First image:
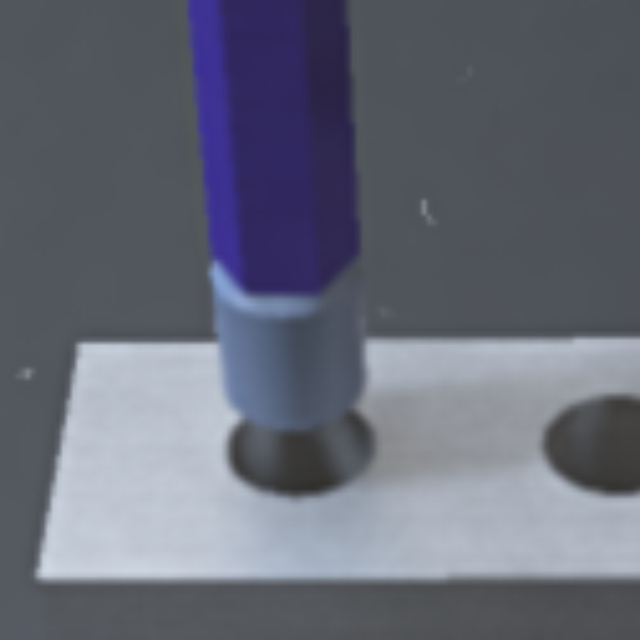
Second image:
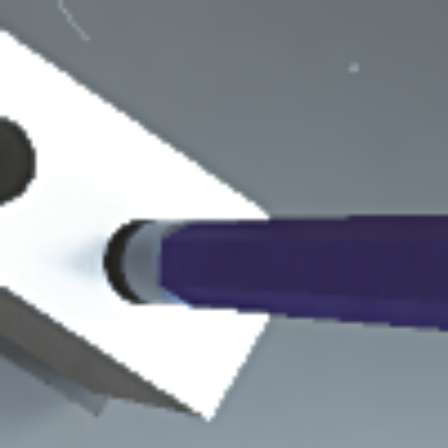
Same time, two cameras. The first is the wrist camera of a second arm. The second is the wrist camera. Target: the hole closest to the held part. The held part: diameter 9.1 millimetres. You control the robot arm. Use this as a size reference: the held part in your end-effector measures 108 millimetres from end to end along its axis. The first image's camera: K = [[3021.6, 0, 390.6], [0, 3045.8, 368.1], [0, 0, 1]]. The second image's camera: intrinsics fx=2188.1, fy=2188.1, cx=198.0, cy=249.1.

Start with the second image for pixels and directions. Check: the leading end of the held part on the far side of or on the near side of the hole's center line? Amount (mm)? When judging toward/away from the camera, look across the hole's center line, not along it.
0.1 mm to the far side

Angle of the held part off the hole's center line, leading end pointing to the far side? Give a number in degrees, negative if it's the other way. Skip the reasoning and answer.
0.3

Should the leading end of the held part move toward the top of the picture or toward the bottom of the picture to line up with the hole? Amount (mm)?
0.0 mm

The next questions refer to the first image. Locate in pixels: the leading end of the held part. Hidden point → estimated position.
(295, 393)

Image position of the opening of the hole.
(301, 446)

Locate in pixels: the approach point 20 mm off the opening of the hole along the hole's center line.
(281, 190)

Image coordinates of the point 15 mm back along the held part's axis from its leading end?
(281, 198)

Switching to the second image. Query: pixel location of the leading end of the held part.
(160, 262)

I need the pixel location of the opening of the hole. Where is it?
(145, 262)

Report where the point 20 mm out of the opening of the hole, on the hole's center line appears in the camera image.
(213, 264)

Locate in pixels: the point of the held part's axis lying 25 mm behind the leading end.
(249, 265)

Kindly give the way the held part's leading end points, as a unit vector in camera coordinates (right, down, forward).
[-0.35, -0.01, 0.94]

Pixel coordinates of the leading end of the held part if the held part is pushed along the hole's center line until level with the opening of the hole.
(146, 262)

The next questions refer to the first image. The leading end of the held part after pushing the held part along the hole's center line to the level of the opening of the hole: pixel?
(299, 446)
